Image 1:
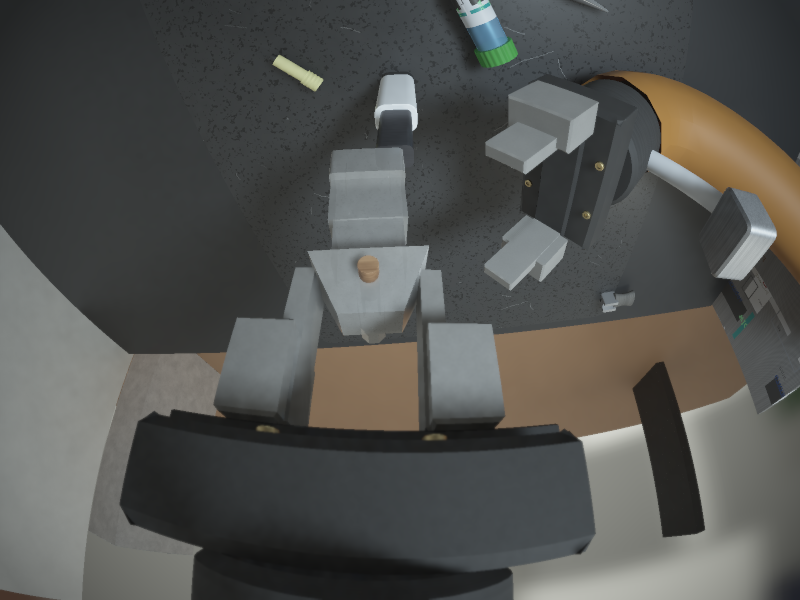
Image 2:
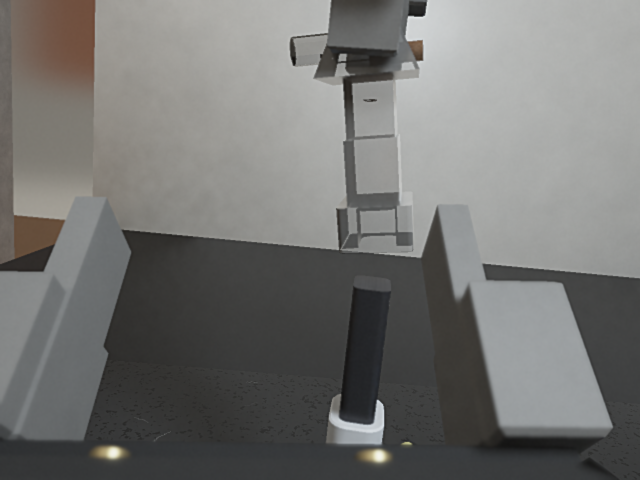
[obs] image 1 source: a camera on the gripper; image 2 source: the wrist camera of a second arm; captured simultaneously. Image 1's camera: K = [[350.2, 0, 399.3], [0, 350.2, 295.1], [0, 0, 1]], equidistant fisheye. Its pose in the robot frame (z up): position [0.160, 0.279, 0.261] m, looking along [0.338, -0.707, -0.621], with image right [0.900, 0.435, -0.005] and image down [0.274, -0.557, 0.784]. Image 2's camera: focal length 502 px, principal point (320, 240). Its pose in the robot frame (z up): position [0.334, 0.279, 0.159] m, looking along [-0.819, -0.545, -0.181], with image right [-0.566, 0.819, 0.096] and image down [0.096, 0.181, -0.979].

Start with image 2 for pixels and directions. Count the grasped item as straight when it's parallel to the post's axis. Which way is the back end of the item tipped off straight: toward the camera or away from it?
The back end is tipped toward the camera.

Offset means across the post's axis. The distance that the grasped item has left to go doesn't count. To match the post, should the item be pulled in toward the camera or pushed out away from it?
Pulled in

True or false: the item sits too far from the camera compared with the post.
True

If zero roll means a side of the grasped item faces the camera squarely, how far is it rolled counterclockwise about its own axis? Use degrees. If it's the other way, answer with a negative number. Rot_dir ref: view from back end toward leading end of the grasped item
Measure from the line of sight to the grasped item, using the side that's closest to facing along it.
-4.6

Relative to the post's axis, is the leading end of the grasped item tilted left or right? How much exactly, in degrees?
Right, 9.3 degrees

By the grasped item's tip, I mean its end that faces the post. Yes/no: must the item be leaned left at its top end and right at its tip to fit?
no

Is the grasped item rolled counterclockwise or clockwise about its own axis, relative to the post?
Clockwise

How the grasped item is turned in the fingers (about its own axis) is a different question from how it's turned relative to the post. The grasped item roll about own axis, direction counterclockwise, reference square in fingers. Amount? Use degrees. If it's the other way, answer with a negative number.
-0.4
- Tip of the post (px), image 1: (394, 156)
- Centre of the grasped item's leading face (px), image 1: (367, 169)
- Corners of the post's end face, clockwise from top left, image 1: (374, 146), (413, 144), (414, 167), (376, 168)
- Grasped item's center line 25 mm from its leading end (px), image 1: (368, 211)
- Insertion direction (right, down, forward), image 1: [0.01, -0.78, 0.62]
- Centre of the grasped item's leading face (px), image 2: (378, 242)
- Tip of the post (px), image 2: (372, 283)
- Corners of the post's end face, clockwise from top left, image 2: (355, 274), (390, 278), (391, 292), (352, 287)
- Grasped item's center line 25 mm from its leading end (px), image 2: (375, 169)
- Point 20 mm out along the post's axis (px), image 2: (379, 222)
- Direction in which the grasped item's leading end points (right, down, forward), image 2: [0.07, 0.97, 0.23]
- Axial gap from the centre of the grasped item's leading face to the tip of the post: 11.8 mm
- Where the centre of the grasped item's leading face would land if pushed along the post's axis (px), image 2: (374, 275)
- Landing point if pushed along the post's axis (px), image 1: (369, 156)
